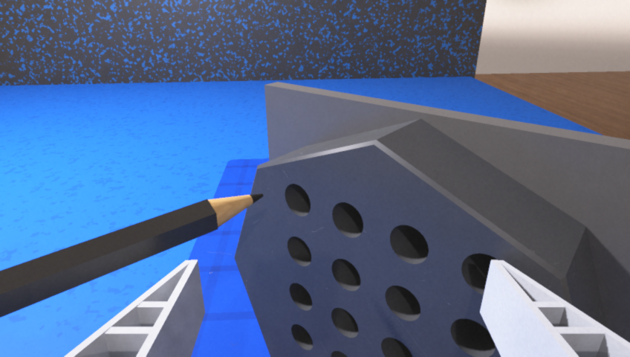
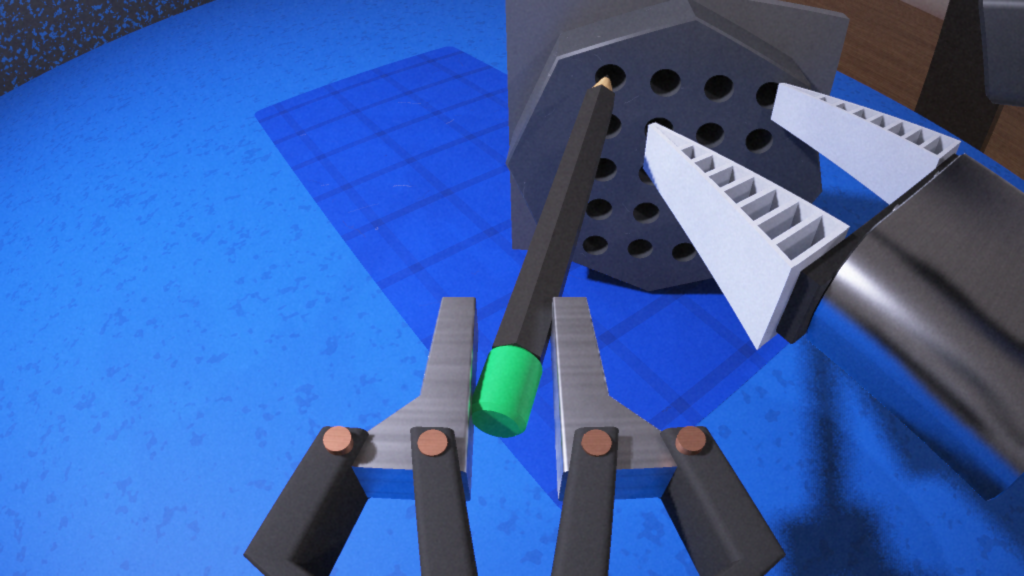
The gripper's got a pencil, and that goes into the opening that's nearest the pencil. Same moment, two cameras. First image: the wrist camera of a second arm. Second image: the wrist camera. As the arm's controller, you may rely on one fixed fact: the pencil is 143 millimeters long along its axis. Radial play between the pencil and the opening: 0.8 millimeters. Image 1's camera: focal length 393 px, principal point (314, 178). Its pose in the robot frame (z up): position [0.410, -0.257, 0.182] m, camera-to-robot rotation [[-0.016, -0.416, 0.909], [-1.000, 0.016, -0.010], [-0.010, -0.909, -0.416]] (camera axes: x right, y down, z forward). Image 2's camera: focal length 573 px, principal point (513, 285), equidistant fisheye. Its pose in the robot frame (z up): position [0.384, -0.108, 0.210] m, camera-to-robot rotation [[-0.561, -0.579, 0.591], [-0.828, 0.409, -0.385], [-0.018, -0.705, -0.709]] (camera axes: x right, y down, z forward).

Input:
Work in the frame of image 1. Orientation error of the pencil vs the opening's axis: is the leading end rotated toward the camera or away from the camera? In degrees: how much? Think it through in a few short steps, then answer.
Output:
If it were straight, the pencil would be seen about 54° from end-on
It's seen about 61° from end-on
Its back end leans 61 - 54 = 7° away from the camera, so its leading end points toward the camera
So: toward, 7°
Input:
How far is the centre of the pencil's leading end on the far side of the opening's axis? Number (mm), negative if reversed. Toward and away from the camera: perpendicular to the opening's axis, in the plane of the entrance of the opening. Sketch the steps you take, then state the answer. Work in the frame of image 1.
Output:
Image 1: leading end at (262, 195), opening at (297, 200)
Image 2: leading end at (607, 76), opening at (610, 78)
Let g be the gap along the axis, d the offset away from image 1's camera, and s the offset downward in image 1
s ≈ -6.8 mm
In image 1 it looks 9.1 mm out along the axis: 0.77 g + 0.64 d + 0.02 s = 9.1
In image 2 it looks -1.1 mm across the axis (right is positive): -0.88 d + 0.48 s = -1.1
Solving: g = 14.0 mm, d = -2.5 mm
So: -2.5
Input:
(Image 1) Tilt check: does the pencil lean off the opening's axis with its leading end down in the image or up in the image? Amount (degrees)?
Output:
down, 5°
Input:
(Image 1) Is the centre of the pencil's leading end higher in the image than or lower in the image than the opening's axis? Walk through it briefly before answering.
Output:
Leading end at (262, 195), opening at (297, 200)
Gap along the axis ≈ 14.2 mm
Pushed straight in, it lands at (292, 180)
Its miss has a component of 19.6 px up in the image
Scale that way ≈ 2.87 px/mm
Offset = 19.6 / 2.87 = 6.8 mm
So: higher
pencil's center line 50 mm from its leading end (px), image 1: (93, 258)
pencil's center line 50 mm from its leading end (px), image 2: (585, 144)
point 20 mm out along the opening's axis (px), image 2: (611, 100)
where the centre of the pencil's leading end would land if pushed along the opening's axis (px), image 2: (606, 61)
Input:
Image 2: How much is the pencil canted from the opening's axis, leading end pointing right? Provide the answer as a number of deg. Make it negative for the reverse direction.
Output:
8
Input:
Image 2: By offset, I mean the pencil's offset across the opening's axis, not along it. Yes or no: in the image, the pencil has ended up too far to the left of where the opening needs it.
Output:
Yes
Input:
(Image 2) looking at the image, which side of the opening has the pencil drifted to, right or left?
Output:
left
